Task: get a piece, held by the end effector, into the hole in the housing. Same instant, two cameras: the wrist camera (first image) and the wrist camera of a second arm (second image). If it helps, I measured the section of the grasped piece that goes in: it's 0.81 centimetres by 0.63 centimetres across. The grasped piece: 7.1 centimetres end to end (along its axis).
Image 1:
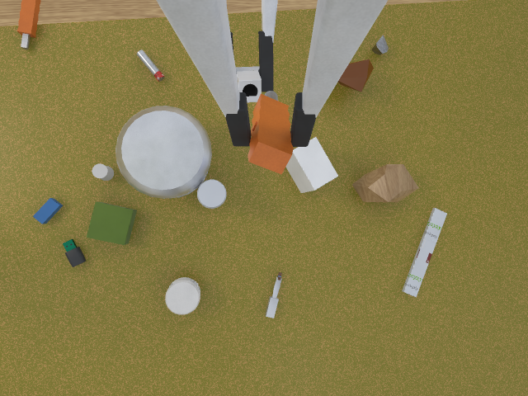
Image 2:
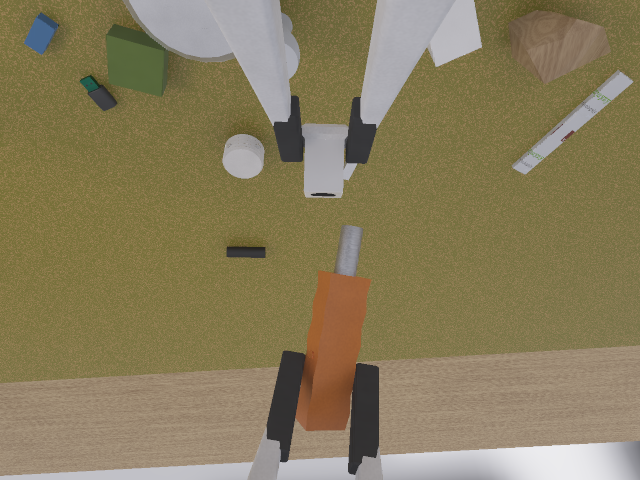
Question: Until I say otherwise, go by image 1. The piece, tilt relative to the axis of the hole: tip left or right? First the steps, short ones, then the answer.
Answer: Tip at (270, 97)
50 mm back along its center line: (270, 135)
If it were straight, that would be at (285, 135)
The difference has a component of 14.7 px left
At about 2.18 px/mm, that's 14.7 / 2.18 = 6.7 mm
Its back end leans asin(6.7 / 50) = 8° that way, so its tip points right
Answer: right
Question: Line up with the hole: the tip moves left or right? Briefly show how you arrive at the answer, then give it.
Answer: Tip at (270, 97), hole at (250, 91)
Gap along the axis ≈ 11.3 mm
Pushed straight in, it lands at (268, 90)
Its miss has a component of 17.3 px right
Scale that way ≈ 1.67 px/mm
Offset = 17.3 / 1.67 = 10.4 mm
Answer: left
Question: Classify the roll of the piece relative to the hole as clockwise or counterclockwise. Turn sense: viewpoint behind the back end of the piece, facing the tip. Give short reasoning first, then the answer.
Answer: Across its tip, its midline runs from (264, 94) to (276, 99)
Matched to the hole, that would run from (264, 97) to (277, 97)
So it's rolled about 24° clockwise
Answer: clockwise
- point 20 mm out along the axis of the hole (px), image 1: (253, 103)
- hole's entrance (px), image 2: (323, 195)
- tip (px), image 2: (352, 226)
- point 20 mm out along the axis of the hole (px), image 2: (321, 249)
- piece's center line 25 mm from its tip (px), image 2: (341, 295)
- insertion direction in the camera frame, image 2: [0.03, -1.00, 0.05]
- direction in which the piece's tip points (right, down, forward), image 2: [0.17, -0.99, 0.05]
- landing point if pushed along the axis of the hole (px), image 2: (353, 195)
